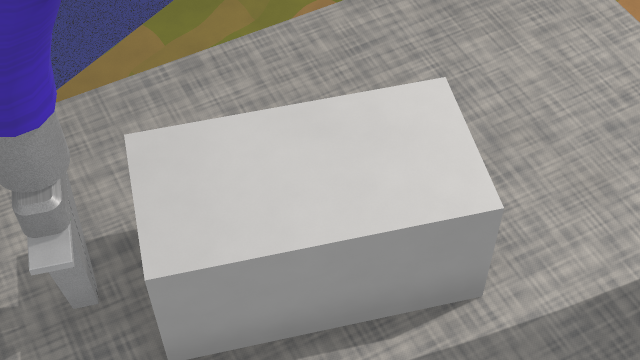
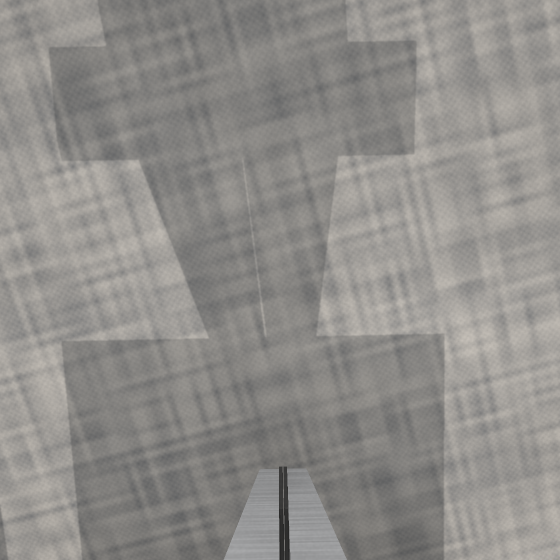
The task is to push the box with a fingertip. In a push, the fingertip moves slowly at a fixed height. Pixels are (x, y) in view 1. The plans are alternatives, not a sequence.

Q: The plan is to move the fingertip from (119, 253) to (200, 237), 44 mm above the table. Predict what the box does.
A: It slides along with almost no turn.

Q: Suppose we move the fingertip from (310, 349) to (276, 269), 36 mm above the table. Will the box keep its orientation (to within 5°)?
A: No

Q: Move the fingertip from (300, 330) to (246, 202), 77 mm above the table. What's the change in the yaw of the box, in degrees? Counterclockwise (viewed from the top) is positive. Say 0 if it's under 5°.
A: -28
